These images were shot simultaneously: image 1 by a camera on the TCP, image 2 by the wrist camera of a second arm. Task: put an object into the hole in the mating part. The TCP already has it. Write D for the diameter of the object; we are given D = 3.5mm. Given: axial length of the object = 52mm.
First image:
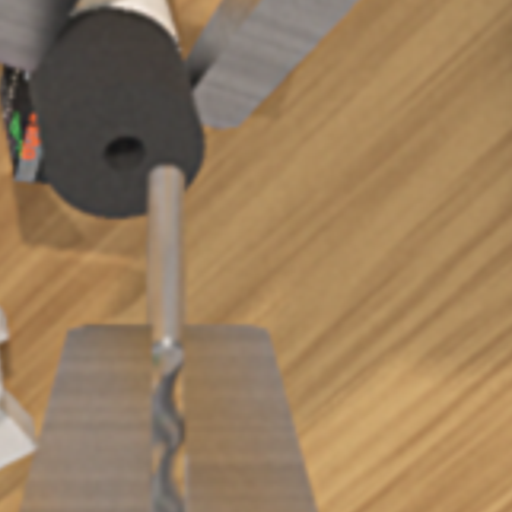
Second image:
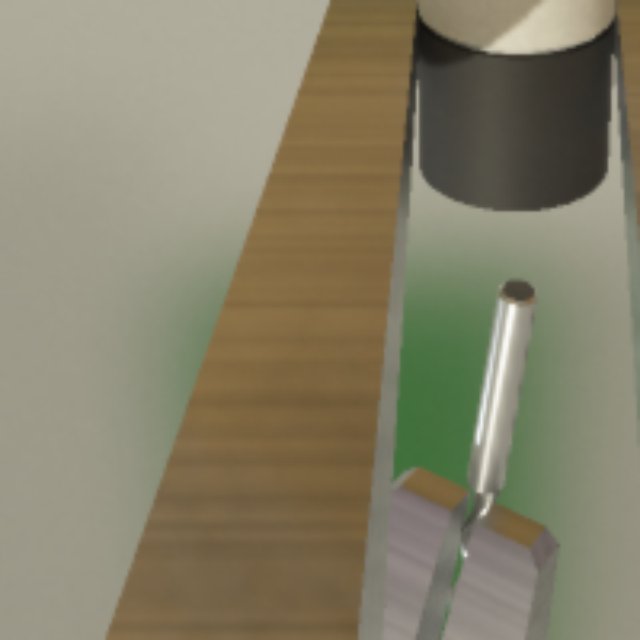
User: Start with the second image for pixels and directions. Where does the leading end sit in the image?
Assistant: (518, 290)
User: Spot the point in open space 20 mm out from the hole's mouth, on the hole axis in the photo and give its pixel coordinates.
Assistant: (509, 353)
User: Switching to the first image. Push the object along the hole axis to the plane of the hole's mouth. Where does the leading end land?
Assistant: (150, 117)
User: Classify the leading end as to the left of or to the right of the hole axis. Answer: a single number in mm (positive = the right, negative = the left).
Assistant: 3.3
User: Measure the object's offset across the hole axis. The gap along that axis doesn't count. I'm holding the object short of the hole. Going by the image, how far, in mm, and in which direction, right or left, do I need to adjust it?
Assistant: 3.3 mm, left
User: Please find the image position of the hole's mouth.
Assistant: (124, 153)
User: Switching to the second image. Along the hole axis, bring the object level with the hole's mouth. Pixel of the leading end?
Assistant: (520, 190)
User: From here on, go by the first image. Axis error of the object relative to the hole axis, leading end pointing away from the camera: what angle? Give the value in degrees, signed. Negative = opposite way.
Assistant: -1
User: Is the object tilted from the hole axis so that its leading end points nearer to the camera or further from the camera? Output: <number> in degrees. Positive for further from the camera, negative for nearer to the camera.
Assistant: -1
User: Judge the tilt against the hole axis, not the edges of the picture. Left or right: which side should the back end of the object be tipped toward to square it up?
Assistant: Right
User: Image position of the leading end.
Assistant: (166, 178)
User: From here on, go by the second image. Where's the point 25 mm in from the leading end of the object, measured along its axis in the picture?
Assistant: (483, 493)
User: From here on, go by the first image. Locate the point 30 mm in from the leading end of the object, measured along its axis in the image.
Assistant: (166, 411)
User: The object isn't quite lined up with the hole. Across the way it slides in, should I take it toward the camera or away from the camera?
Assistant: away
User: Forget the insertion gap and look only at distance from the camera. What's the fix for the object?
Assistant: Move it away from the camera.
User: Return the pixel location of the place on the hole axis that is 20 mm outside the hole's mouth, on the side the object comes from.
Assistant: (154, 282)
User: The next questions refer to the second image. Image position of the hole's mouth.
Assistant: (513, 162)
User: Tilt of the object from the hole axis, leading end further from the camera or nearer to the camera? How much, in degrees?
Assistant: Nearer, 6°
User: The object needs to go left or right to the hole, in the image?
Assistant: Left
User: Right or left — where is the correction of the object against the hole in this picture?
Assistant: Left
